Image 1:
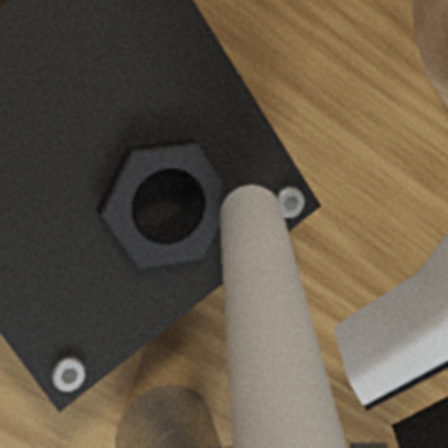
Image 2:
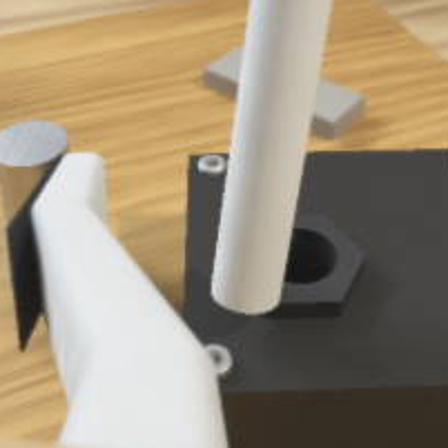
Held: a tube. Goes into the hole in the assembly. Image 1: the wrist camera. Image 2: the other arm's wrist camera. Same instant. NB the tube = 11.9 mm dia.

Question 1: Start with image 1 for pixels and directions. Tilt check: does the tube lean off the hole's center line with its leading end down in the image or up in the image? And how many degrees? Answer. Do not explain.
up, 1 degree
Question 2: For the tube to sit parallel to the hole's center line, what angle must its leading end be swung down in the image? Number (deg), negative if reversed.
1
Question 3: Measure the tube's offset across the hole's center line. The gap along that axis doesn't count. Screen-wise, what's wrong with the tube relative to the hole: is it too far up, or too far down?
It's too far down on the screen.
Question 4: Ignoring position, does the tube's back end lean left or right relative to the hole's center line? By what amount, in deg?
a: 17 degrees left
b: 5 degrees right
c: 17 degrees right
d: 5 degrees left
a
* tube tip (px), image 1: [251, 216]
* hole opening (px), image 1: [169, 206]
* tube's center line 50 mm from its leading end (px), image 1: [268, 323]
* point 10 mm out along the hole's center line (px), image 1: [183, 220]
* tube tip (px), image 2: [245, 293]
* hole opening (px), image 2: [298, 254]
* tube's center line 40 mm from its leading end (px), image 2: [279, 74]
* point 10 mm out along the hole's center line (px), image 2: [301, 216]
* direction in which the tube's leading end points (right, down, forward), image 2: [-0.13, 0.92, 0.36]
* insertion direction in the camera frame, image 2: [0.00, 0.80, 0.60]
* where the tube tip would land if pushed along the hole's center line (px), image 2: [245, 304]
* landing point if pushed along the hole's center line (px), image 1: [246, 212]
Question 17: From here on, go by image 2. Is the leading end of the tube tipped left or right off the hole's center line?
left
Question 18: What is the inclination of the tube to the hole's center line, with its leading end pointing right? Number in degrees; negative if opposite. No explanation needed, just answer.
-6
